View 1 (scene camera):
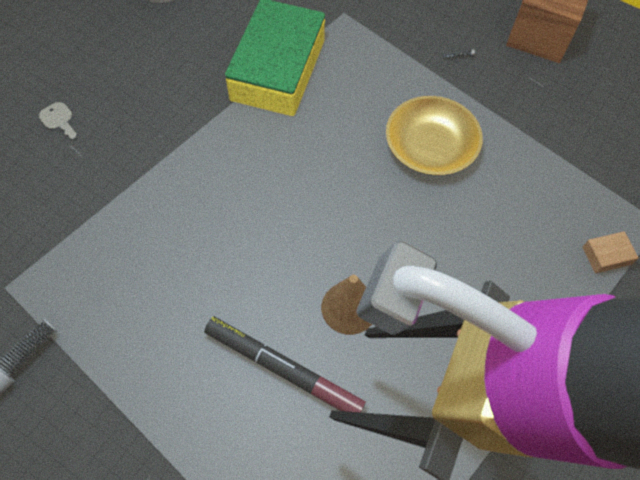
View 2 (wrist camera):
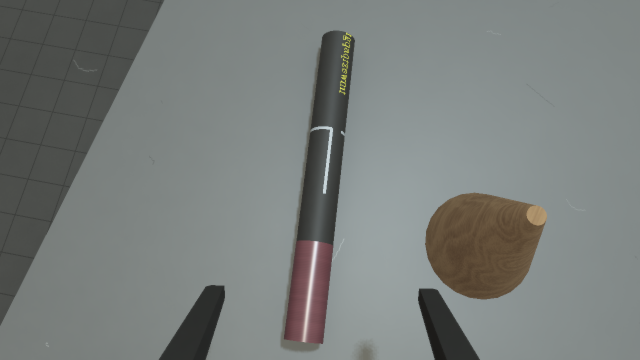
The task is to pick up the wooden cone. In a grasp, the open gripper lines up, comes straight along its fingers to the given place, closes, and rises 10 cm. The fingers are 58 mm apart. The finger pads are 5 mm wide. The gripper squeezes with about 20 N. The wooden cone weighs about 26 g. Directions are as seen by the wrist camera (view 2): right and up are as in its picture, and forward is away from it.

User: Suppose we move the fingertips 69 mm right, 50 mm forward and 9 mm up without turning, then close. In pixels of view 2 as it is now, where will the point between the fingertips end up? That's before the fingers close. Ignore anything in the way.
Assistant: (494, 240)

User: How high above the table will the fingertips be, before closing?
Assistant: 23 mm

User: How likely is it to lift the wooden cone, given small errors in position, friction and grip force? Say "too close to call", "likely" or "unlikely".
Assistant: likely
